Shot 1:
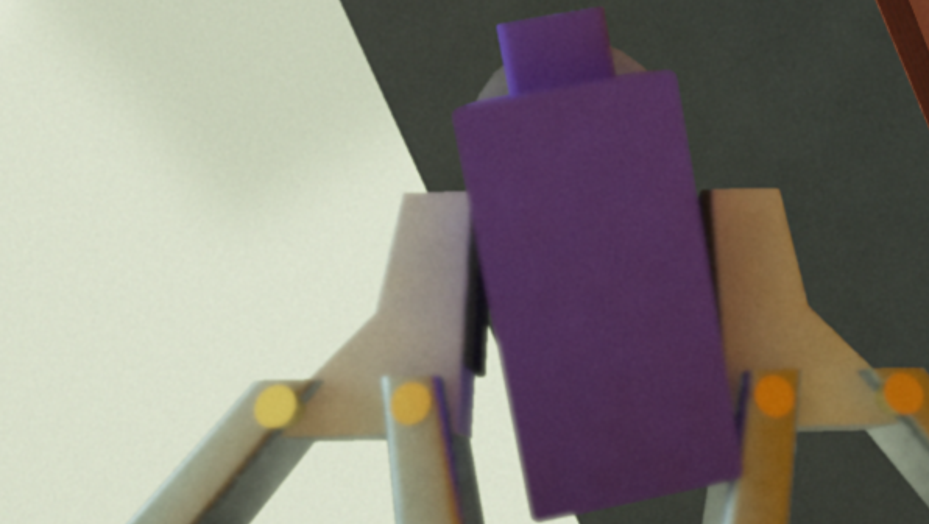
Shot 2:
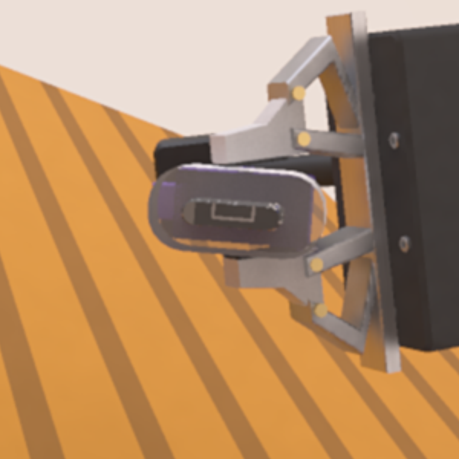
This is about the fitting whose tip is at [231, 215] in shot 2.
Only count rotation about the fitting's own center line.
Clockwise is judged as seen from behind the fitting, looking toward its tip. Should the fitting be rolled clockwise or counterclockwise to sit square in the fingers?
clockwise
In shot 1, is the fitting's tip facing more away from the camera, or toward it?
away
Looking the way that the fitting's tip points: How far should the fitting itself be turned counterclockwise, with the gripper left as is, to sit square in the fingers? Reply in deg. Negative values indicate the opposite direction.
-10
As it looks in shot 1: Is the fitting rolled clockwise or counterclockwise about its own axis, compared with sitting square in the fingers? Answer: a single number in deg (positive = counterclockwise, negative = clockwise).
10
